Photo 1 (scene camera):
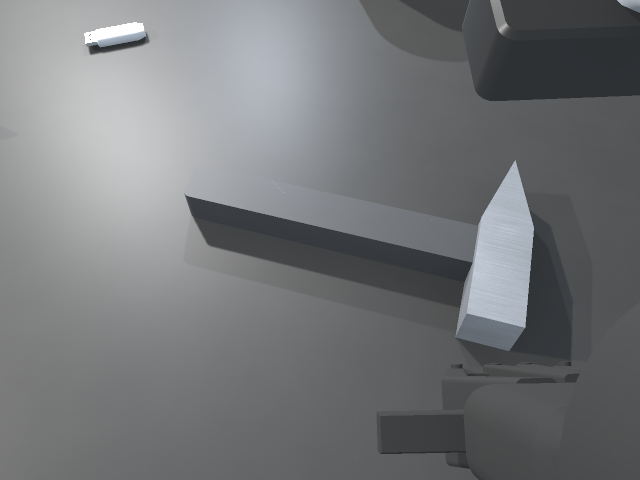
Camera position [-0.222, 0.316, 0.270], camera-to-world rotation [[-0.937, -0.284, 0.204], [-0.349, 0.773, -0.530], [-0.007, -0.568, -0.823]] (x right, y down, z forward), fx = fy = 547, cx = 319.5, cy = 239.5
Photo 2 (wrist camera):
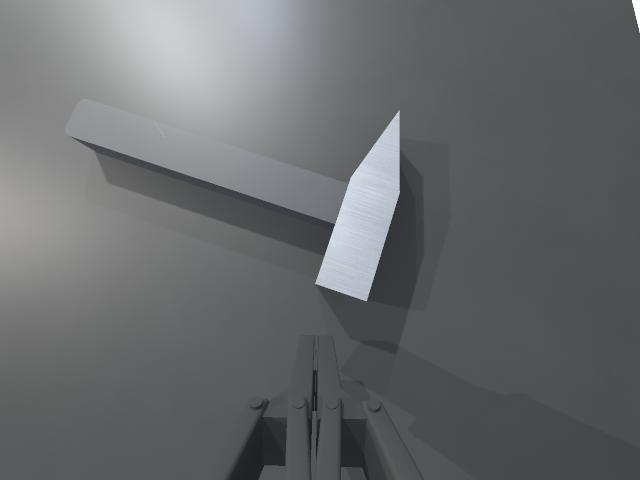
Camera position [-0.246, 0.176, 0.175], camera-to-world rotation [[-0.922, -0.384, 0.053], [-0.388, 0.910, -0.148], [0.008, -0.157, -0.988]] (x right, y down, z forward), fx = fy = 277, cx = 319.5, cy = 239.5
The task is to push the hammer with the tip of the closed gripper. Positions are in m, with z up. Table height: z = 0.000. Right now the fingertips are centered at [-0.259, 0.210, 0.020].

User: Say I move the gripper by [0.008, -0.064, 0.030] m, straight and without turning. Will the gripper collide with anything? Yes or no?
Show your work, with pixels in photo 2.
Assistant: Path of the gripper's tip: [315, 353] to [354, 227]
Height above the table: 0.020 m to 0.051 m
Nothing is in the way.
Answer: No

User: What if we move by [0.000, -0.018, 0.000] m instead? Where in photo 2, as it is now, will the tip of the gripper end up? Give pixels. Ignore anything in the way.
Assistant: [328, 321]

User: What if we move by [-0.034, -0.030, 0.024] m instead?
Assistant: [410, 334]
